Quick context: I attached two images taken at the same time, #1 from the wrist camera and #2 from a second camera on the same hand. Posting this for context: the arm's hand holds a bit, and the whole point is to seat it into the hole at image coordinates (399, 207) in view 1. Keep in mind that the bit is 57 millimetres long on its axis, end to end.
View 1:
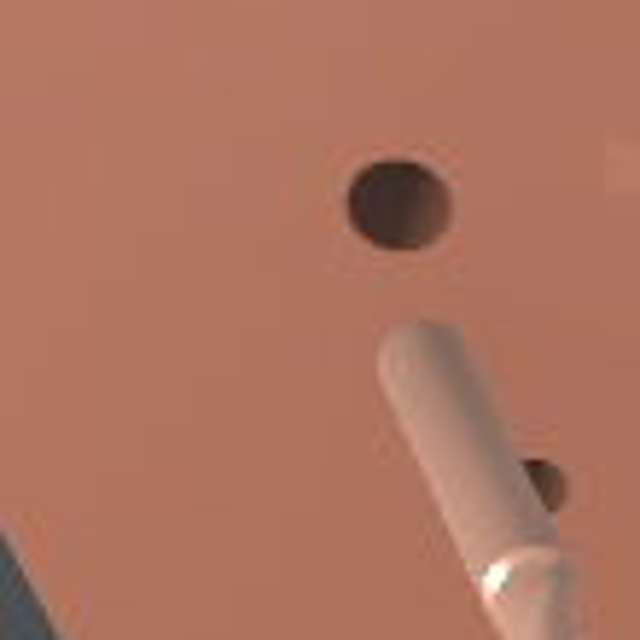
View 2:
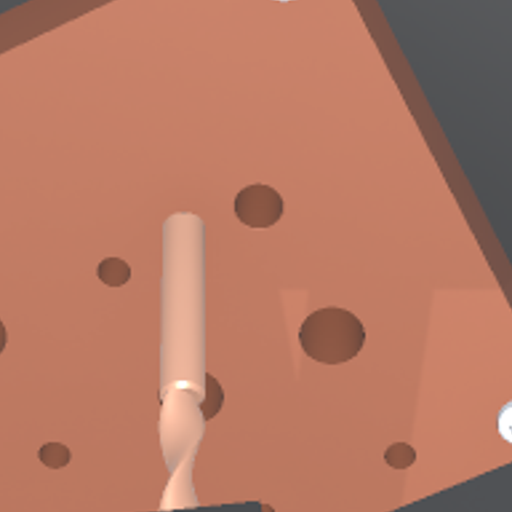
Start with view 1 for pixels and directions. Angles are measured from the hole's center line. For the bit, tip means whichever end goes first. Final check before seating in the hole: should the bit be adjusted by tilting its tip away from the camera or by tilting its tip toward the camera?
It should be adjusted by tilting its tip 8° toward the camera.
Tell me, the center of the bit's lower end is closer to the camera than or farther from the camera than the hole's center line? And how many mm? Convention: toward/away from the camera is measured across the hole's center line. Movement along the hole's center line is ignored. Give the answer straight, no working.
8.4 mm farther
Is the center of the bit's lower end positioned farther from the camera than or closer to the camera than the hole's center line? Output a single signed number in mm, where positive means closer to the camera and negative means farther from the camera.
-8.4
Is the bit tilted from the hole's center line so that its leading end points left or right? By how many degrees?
20° left
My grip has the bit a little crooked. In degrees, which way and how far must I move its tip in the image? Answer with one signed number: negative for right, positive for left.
-20°
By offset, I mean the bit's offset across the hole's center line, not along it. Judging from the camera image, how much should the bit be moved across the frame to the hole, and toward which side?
3.3 mm toward the left
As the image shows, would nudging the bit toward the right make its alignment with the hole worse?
Yes
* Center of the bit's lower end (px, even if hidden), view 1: (419, 354)
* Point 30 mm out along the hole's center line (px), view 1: (307, 507)
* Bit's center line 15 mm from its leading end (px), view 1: (482, 487)
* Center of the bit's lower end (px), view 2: (183, 223)
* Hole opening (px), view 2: (258, 207)
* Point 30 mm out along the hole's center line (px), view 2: (245, 336)
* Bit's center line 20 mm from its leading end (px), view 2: (182, 357)
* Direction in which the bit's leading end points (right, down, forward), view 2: [-0.07, -0.71, 0.70]
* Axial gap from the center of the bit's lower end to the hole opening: 0.9 mm
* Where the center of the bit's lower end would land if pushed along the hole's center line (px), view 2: (184, 220)
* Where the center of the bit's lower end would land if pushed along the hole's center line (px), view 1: (421, 346)
